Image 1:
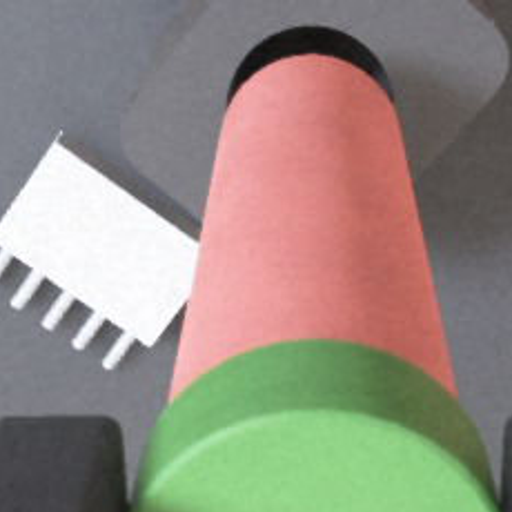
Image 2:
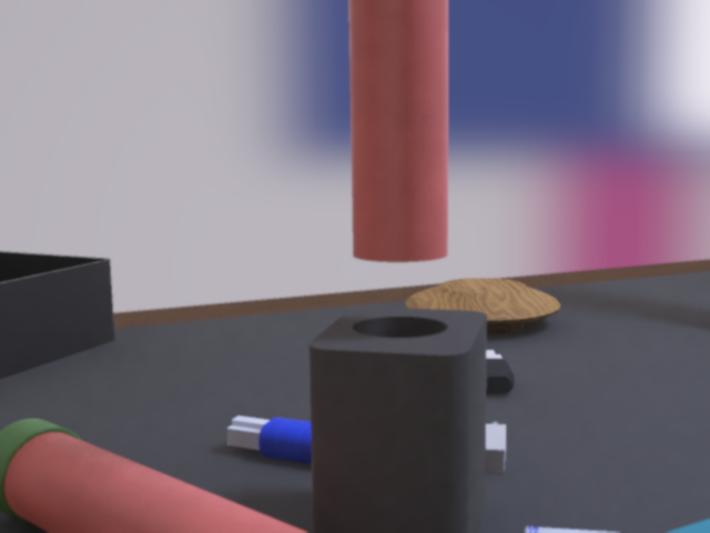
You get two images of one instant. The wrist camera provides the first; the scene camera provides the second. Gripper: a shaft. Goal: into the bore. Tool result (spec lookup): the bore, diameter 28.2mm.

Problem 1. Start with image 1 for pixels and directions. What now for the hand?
It's lined up and straight, so push it straight in.
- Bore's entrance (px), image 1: (310, 113)
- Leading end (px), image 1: (310, 147)
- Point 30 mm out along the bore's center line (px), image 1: (311, 165)
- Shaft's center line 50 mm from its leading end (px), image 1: (311, 261)
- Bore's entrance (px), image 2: (400, 326)
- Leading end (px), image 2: (400, 255)
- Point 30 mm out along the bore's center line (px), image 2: (399, 225)
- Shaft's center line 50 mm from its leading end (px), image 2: (398, 79)
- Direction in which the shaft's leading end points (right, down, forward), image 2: [0.02, 0.99, 0.16]
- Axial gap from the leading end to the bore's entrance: 21.4 mm
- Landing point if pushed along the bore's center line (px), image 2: (400, 326)
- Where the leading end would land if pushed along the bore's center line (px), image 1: (310, 112)
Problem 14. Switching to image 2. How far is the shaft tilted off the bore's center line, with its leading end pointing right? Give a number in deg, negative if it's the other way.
0
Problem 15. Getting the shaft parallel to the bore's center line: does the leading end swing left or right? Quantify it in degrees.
0°
